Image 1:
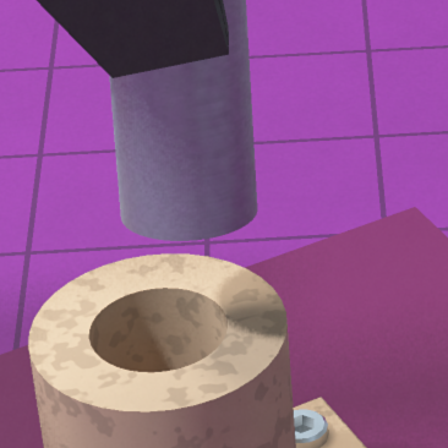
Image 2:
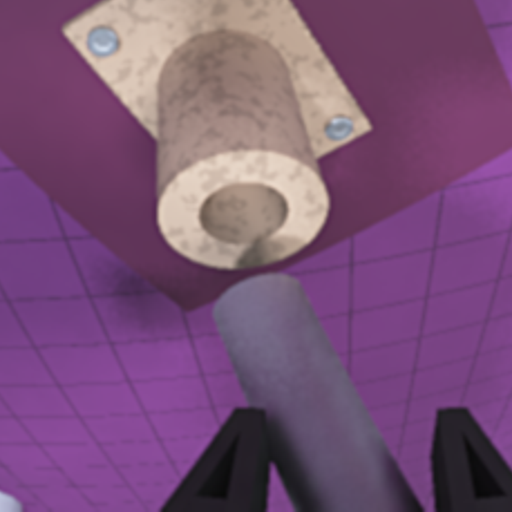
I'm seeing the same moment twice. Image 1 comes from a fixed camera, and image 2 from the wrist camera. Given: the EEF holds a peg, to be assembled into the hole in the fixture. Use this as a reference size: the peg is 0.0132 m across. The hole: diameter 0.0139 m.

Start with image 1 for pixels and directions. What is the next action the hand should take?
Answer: Tilt the peg's rear end 10° toward the viewer, pivoting on its tip. Move the peg 4 mm to the left. Then push it straight in.
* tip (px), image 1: (189, 212)
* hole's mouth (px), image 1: (158, 329)
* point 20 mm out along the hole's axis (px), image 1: (139, 163)
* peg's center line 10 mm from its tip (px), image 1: (182, 116)
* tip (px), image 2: (258, 304)
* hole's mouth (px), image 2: (244, 214)
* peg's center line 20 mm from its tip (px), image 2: (312, 421)
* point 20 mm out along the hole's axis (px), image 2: (263, 321)
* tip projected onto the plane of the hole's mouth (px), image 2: (246, 233)
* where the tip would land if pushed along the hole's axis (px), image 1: (200, 327)
